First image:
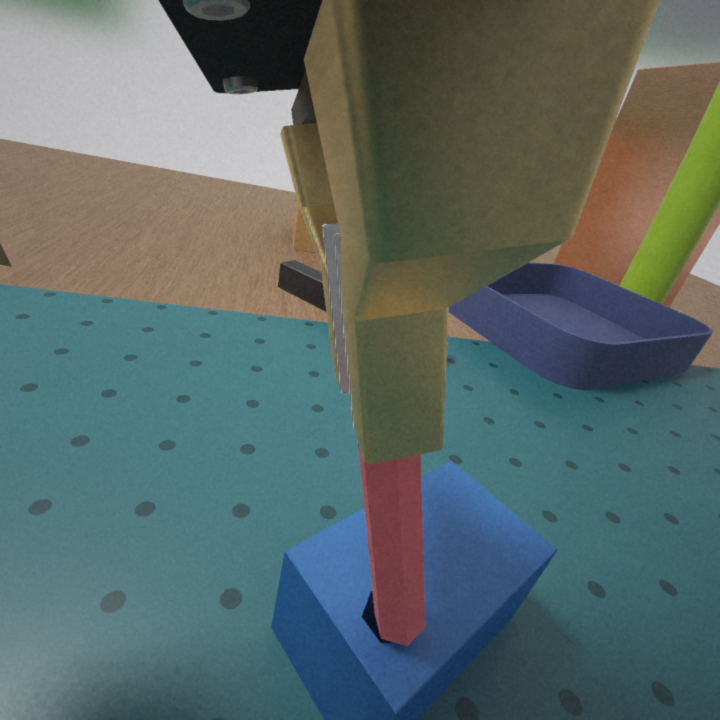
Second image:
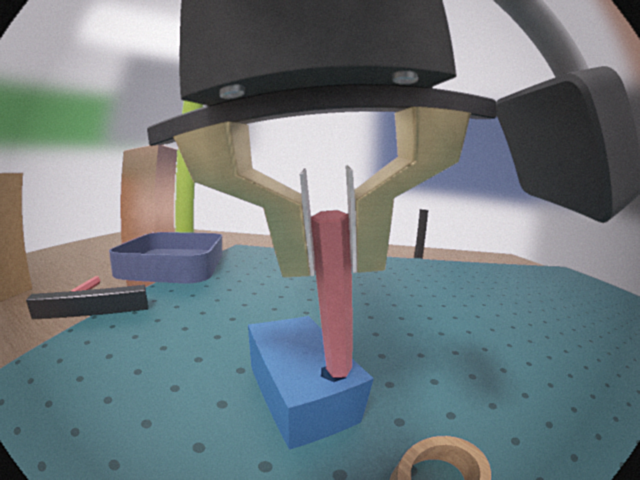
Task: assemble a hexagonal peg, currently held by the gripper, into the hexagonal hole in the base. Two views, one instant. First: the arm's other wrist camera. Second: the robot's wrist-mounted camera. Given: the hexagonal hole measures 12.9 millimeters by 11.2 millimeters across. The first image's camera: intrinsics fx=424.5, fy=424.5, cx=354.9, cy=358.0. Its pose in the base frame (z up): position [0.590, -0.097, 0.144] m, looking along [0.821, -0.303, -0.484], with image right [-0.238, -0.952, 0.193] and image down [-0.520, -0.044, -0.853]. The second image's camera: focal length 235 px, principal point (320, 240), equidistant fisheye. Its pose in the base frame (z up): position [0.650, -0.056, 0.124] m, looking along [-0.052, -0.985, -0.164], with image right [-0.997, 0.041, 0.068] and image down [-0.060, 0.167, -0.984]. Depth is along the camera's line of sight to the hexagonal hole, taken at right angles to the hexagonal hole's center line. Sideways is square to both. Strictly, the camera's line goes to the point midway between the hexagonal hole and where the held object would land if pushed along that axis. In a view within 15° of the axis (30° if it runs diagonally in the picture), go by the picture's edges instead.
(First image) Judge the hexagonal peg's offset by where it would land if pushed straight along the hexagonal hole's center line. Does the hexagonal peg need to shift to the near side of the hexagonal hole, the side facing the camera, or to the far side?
far
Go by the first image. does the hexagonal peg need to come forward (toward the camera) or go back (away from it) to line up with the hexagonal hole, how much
back, 1 mm
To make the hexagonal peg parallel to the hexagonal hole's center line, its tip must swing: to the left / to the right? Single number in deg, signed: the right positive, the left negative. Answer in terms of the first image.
-17
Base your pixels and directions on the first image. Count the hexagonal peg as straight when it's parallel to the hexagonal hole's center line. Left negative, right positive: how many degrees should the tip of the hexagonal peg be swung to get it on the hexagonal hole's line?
-17°
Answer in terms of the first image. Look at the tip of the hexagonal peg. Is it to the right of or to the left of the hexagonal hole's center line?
right
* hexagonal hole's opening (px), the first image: (389, 615)
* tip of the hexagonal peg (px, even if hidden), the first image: (399, 622)
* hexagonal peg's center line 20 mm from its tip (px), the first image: (395, 554)
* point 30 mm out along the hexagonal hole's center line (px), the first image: (427, 524)
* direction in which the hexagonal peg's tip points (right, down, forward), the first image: [0.08, 0.91, 0.41]
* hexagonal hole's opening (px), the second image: (333, 372)
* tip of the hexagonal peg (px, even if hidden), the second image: (339, 368)
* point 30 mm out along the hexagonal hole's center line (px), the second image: (340, 314)
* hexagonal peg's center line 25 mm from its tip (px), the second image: (337, 331)
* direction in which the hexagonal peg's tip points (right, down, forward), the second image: [0.08, 0.91, 0.41]
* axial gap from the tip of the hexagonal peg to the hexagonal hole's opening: 2 mm
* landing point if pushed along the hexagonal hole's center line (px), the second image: (339, 371)
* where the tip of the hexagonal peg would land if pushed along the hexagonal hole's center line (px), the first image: (397, 626)
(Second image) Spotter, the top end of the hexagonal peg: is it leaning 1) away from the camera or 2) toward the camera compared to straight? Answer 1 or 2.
2
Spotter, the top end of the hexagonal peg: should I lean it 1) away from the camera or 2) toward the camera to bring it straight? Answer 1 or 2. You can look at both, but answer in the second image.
1
